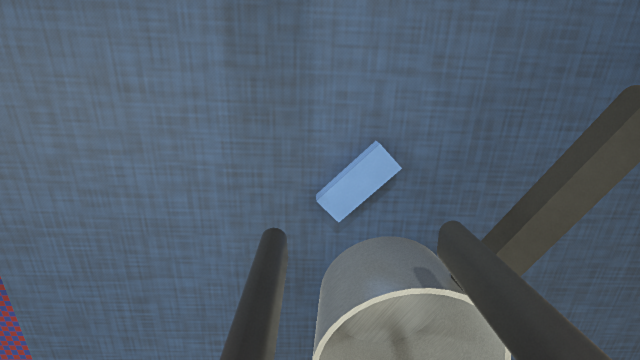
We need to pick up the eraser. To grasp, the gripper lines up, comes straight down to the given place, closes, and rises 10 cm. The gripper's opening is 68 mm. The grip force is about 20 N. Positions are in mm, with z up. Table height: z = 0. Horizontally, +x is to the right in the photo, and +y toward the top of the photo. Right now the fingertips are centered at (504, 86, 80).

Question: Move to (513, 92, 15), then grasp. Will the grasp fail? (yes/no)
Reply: yes
